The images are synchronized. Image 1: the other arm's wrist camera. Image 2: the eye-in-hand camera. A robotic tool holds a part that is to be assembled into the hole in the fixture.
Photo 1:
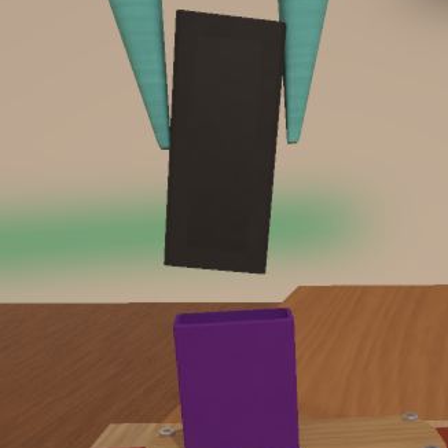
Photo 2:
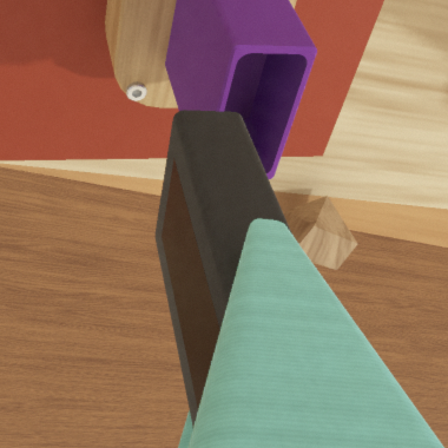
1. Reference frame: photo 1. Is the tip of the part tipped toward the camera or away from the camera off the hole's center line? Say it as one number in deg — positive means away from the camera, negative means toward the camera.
-3
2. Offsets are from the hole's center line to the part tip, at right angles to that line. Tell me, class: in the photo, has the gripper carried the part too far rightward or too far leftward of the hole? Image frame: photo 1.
It has carried it too far leftward.
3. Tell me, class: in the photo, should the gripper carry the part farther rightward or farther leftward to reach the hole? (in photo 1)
It should carry it farther rightward.
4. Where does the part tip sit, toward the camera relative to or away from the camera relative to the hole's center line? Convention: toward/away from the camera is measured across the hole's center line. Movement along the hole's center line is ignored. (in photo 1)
Away
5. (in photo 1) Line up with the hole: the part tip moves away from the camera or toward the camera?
Toward
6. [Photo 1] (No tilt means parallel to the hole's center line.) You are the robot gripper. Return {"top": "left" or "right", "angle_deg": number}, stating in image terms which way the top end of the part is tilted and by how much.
{"top": "right", "angle_deg": 8}
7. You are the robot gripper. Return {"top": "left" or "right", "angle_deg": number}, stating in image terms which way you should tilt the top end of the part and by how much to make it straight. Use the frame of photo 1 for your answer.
{"top": "left", "angle_deg": 8}
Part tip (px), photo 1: (215, 268)
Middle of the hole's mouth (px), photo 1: (233, 316)
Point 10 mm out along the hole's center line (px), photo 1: (230, 276)
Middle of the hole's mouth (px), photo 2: (255, 119)
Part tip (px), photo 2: (196, 179)
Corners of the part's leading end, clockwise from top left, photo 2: (174, 108), (243, 111), (215, 241), (153, 241)
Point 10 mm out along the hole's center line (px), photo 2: (272, 159)
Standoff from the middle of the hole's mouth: 10.3 mm
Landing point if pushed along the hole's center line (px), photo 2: (183, 137)
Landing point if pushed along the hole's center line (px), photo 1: (218, 307)
